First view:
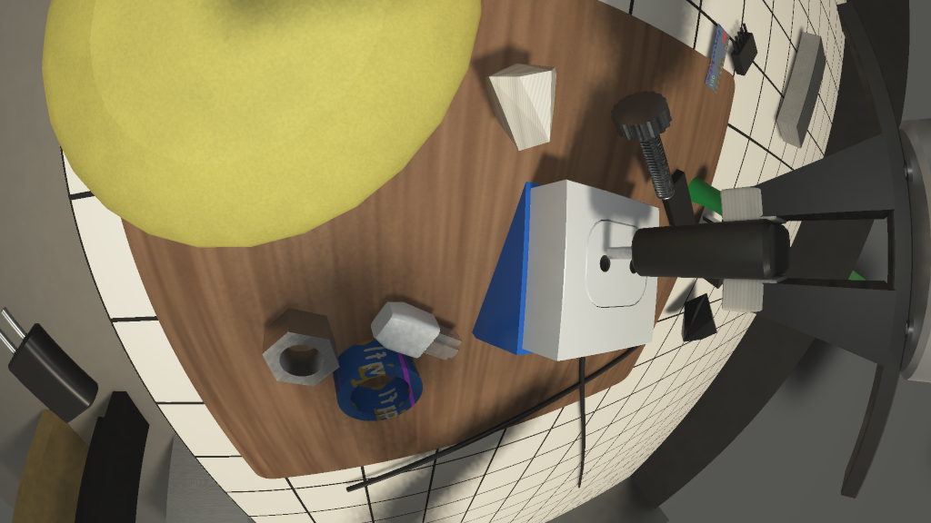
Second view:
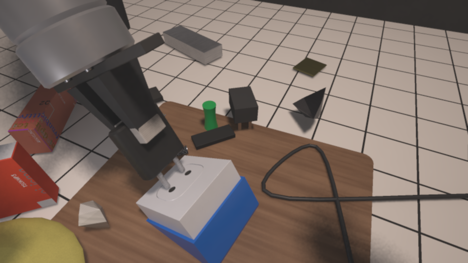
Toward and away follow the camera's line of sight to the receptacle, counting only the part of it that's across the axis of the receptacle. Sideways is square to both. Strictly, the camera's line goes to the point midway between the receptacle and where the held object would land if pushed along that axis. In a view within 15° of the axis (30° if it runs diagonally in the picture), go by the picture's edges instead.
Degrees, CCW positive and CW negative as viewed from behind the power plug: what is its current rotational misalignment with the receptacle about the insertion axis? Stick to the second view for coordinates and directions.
4.7°
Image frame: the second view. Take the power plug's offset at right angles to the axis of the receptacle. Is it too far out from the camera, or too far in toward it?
Too far out from the camera, 4.2 mm.
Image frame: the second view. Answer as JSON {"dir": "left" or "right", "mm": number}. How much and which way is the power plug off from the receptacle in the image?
{"dir": "left", "mm": 1.7}
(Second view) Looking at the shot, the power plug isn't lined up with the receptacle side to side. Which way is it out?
Left
